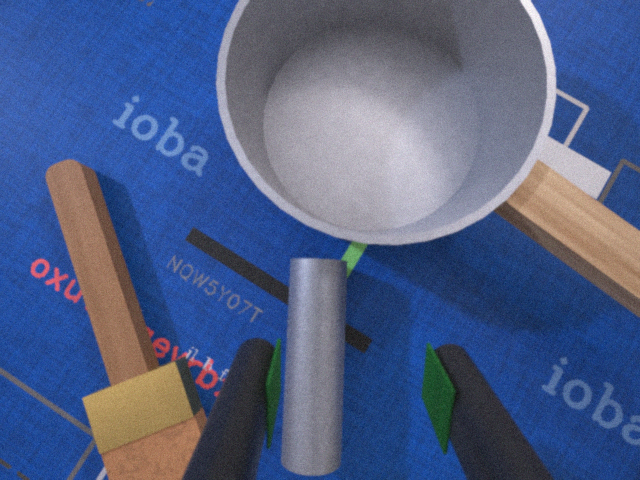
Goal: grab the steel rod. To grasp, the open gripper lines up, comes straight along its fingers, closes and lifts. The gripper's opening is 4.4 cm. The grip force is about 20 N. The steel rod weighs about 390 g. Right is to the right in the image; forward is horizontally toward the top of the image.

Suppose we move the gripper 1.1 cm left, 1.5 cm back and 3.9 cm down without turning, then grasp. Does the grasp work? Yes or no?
No

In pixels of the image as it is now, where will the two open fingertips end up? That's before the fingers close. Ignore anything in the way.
(263, 381) and (371, 385)

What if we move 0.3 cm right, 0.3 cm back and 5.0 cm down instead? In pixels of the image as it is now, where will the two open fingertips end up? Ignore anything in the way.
(300, 346) and (400, 349)

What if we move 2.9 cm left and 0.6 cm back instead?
(187, 383) and (330, 388)

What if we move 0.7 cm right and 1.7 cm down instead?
(305, 355) and (430, 358)
